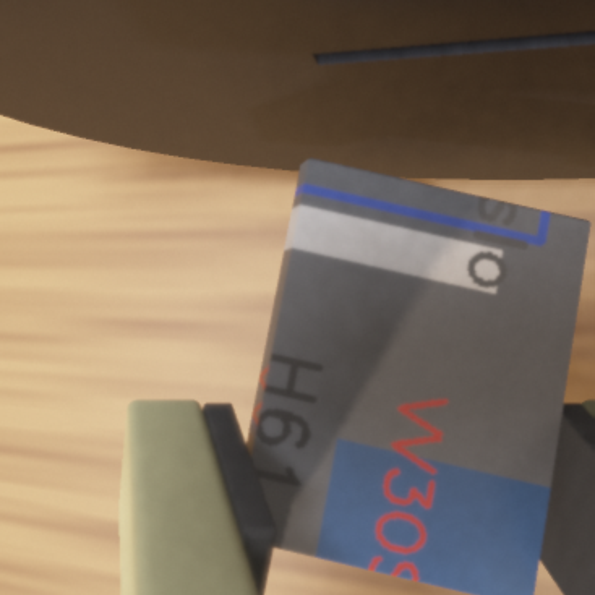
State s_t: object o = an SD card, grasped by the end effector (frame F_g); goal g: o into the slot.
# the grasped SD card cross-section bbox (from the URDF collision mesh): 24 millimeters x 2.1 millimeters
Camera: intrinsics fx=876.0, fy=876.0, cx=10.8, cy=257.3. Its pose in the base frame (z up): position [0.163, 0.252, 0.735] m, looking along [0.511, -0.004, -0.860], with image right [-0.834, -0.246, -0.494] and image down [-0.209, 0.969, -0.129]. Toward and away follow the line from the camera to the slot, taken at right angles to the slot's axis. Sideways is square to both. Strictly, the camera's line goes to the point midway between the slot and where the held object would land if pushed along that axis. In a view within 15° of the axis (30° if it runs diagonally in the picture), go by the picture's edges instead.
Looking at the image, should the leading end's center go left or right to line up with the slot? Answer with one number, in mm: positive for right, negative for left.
+2
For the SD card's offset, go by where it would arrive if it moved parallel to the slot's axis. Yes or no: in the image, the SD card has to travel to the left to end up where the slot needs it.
No
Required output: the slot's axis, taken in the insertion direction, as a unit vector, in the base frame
[0.18, -0.98, 0.00]
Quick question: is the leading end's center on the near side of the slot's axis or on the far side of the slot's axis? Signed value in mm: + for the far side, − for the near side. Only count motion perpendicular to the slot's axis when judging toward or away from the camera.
+6
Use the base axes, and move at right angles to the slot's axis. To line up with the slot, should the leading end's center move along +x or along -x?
-x
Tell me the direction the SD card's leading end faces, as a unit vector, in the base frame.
[0.07, -0.99, -0.09]
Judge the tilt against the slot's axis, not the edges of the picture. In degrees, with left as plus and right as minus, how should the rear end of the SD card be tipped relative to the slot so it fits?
-6°
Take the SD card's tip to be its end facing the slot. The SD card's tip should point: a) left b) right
a
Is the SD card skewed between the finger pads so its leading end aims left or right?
Right
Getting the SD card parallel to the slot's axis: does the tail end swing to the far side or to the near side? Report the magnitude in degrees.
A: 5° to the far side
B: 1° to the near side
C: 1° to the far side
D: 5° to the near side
A
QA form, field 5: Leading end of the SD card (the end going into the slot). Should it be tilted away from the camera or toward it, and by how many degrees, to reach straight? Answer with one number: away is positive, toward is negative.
-5°
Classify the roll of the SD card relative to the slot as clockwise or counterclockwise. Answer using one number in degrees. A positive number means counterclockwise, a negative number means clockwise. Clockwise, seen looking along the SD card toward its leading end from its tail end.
-30
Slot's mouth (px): [477, 46]
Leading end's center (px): [443, 190]
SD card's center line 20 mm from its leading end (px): [403, 423]
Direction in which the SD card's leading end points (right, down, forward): [0.22, -0.97, 0.12]
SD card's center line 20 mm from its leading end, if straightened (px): [433, 428]
